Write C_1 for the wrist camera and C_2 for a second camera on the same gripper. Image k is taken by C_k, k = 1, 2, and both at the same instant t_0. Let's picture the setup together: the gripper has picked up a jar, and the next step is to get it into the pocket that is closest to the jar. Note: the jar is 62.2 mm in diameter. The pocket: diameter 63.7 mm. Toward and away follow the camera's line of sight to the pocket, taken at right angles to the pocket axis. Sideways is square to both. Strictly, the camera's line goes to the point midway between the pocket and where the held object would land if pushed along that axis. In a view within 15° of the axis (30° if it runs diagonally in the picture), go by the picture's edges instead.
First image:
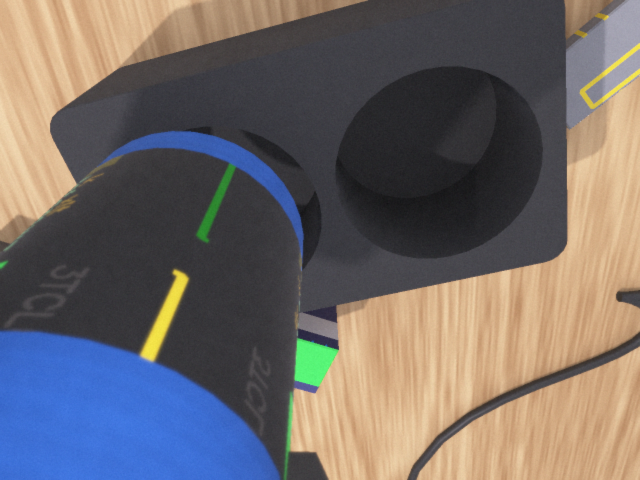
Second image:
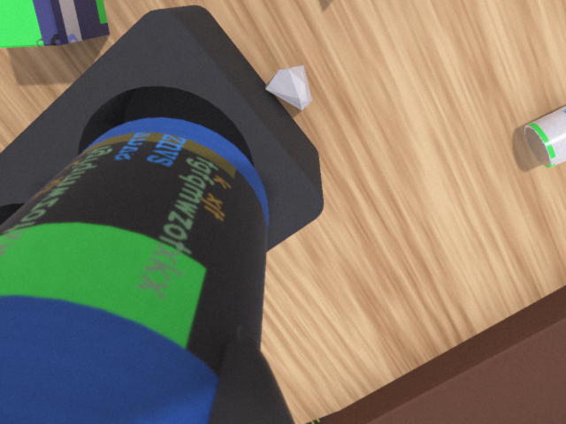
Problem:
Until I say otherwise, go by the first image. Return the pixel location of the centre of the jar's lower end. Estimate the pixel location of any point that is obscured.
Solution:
(194, 236)
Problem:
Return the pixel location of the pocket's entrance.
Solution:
(223, 221)
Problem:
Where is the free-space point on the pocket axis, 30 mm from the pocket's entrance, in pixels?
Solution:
(207, 273)
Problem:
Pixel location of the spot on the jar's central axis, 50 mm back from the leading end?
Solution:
(140, 351)
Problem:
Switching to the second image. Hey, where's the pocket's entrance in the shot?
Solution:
(166, 176)
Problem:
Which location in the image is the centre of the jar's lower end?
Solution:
(172, 210)
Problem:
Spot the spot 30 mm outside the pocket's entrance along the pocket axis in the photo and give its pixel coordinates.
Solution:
(140, 212)
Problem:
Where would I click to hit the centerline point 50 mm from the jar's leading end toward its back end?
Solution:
(124, 312)
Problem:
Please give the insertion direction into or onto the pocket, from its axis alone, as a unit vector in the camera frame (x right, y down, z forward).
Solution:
[0.03, -0.43, 0.90]
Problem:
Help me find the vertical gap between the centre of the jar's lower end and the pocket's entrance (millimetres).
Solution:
20 mm
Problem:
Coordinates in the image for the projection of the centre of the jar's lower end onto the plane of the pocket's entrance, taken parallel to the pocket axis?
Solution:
(186, 186)
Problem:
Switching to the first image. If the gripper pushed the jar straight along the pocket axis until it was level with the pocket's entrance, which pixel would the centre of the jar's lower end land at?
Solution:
(206, 204)
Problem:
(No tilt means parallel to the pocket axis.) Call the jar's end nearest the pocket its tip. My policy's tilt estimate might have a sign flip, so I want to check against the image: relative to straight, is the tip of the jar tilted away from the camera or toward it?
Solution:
The tip is tilted away from the camera.
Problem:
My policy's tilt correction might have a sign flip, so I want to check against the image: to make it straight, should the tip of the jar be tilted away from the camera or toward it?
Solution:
The tip should be tilted toward the camera.
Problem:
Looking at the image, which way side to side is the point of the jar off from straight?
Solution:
Right
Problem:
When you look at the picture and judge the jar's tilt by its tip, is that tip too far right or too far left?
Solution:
The tip is too far right.
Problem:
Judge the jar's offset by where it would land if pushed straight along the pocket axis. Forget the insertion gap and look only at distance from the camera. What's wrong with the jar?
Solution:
Too close to the camera.
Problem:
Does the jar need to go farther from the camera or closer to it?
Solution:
Farther from the camera, by 4 mm.
